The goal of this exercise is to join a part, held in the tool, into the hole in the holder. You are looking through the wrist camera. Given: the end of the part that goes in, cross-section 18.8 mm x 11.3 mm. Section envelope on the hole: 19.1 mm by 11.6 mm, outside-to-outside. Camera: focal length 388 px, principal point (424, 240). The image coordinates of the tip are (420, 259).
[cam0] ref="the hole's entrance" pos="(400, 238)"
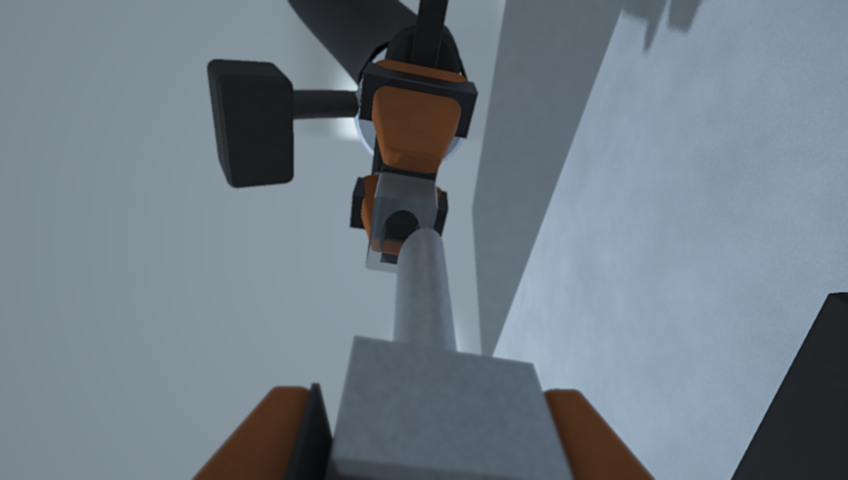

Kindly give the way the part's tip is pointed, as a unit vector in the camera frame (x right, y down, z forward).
[-0.02, -0.51, 0.86]

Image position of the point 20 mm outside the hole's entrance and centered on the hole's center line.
(396, 282)

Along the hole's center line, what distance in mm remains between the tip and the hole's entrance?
14 mm

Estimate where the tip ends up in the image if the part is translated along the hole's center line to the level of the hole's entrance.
(420, 230)

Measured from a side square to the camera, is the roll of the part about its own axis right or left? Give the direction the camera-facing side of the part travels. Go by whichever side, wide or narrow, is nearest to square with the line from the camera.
right

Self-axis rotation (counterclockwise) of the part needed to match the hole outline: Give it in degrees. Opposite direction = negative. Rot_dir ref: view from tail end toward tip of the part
3.2

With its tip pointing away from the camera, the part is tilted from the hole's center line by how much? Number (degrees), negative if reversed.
2.0

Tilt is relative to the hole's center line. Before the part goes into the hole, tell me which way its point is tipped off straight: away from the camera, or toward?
Away

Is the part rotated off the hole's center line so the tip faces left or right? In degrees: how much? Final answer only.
1.1° left

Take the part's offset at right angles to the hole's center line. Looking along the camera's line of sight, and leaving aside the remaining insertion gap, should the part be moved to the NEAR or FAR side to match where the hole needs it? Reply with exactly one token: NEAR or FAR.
FAR

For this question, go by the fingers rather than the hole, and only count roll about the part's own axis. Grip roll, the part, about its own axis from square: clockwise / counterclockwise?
clockwise

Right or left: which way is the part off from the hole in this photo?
It's off to the right.

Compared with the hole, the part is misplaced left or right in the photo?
Right
